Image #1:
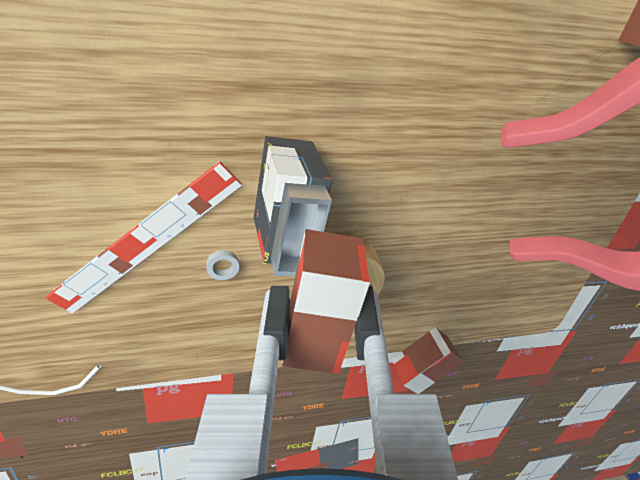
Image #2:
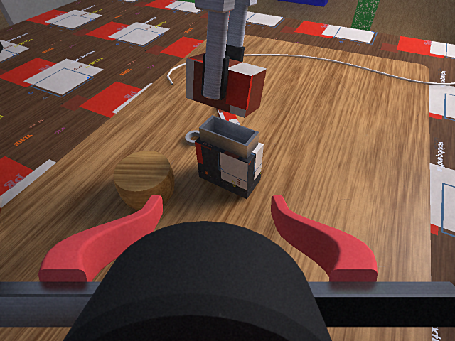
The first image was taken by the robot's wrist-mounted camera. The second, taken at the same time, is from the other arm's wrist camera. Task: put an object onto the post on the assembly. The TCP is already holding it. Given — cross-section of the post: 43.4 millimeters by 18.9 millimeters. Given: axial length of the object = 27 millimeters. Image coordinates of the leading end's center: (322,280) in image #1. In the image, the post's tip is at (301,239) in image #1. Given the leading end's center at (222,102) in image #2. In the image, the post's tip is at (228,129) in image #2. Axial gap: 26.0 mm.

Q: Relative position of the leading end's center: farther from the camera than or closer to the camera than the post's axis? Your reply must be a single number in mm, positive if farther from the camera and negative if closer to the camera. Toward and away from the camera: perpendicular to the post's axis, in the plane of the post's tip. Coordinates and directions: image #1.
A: 3.6
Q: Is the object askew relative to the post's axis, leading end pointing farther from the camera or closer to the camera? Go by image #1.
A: farther
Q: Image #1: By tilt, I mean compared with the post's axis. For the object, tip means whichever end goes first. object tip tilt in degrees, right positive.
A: 12
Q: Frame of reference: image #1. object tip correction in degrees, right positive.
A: -12
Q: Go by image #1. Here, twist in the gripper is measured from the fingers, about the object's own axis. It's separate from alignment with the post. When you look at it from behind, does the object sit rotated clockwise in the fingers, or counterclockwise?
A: clockwise
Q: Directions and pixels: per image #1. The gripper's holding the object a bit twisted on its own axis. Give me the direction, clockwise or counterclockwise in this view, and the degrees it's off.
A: Clockwise, 11°
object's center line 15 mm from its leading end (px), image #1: (322,304)
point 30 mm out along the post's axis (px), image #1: (316,282)
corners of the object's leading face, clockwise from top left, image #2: (185,97), (203,89), (259,107), (244,118)
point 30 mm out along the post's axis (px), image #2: (227,96)
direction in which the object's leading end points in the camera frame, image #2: [-0.11, 0.81, 0.58]
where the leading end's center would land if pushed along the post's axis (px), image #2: (223,131)
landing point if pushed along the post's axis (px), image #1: (309,243)
